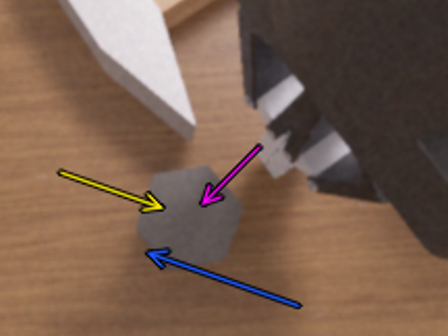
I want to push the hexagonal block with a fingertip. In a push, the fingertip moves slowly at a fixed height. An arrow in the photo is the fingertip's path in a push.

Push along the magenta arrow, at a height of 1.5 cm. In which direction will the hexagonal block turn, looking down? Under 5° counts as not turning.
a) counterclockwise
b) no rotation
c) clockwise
b
